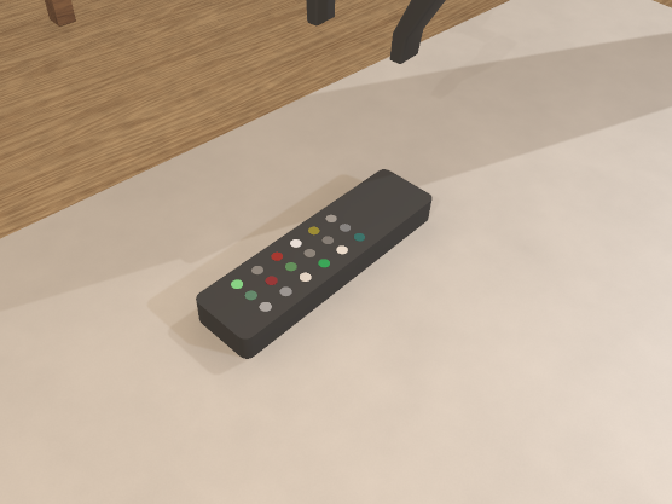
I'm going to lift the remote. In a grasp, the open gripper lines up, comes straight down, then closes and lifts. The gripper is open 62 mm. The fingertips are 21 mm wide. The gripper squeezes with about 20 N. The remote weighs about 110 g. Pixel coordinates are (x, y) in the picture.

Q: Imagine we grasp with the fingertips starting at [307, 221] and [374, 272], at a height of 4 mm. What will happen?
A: It's held firmly, and lifts cleanly.
